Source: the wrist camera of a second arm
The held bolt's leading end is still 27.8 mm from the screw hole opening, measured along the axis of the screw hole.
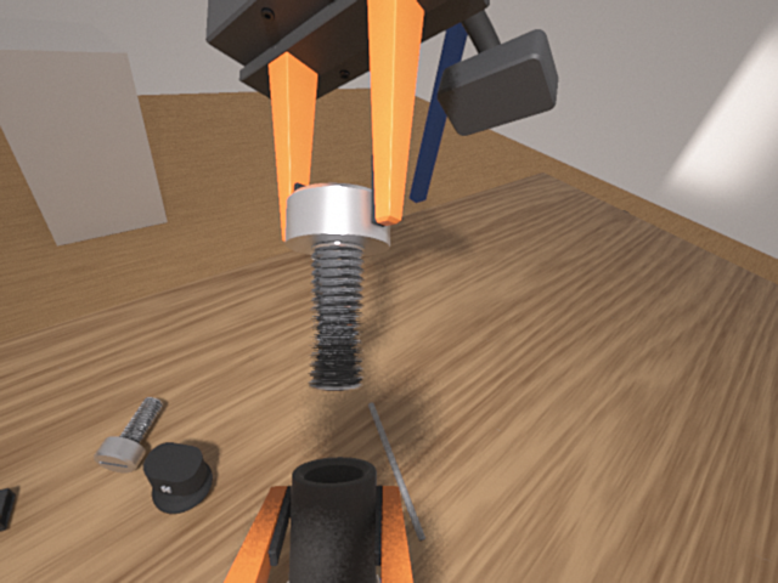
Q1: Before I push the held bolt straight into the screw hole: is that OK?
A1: Yes. It's lined up and straight, so push it straight in.

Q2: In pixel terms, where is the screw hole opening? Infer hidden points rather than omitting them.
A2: [334, 469]

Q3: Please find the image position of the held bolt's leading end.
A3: [336, 387]

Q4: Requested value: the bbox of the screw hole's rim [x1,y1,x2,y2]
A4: [304, 460, 364, 481]

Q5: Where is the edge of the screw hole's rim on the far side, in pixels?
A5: [334, 460]

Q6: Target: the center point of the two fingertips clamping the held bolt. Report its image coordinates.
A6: [336, 234]

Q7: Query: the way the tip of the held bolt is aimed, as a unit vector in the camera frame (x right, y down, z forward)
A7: [0.00, 0.99, -0.11]

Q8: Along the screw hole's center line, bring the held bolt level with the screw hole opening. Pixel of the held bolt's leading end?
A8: [334, 469]

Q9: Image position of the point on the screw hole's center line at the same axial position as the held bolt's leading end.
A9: [336, 387]
